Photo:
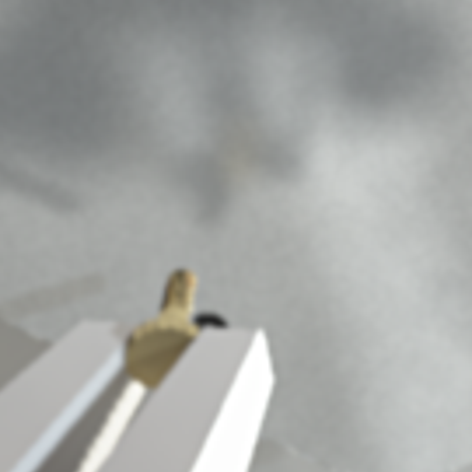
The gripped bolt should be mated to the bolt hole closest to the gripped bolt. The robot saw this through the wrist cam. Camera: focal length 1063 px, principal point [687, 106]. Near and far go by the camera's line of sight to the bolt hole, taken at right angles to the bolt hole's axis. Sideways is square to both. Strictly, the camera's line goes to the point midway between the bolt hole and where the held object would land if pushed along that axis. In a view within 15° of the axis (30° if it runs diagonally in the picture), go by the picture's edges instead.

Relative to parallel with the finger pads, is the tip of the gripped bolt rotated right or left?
left

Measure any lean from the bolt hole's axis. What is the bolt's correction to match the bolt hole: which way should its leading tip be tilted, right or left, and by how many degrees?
Right, 4 degrees

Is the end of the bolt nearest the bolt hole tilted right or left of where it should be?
left

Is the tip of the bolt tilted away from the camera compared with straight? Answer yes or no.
yes

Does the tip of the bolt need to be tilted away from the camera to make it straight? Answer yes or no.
no

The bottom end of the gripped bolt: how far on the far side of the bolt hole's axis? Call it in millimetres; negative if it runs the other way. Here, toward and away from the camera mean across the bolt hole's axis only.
-10

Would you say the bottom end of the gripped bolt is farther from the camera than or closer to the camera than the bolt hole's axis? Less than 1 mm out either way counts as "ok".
closer

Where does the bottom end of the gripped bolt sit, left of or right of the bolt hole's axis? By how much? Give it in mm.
left, 5 mm

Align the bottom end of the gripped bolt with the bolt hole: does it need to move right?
yes

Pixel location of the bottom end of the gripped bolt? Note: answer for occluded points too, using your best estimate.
[181, 279]

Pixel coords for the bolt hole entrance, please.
[207, 328]

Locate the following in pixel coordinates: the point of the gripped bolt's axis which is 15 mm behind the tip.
[167, 345]

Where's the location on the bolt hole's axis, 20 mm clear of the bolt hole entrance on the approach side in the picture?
[172, 436]

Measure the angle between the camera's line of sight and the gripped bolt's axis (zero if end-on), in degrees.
26°

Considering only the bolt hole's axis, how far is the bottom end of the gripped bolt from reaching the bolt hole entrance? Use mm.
7 mm

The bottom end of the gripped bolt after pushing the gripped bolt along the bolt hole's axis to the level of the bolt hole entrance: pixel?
[194, 248]
